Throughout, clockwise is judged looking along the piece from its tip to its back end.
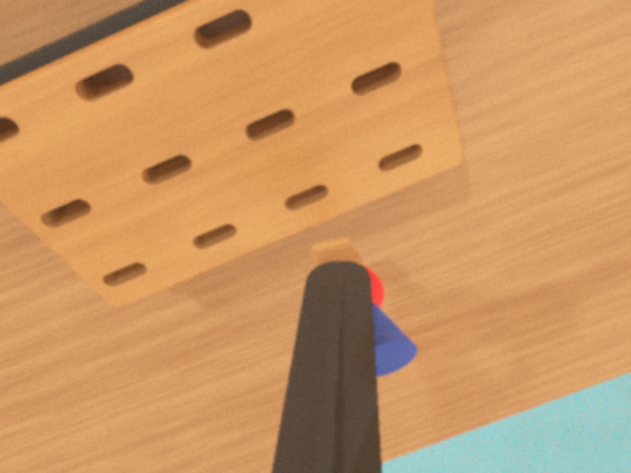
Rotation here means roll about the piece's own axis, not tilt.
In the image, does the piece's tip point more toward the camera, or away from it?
away
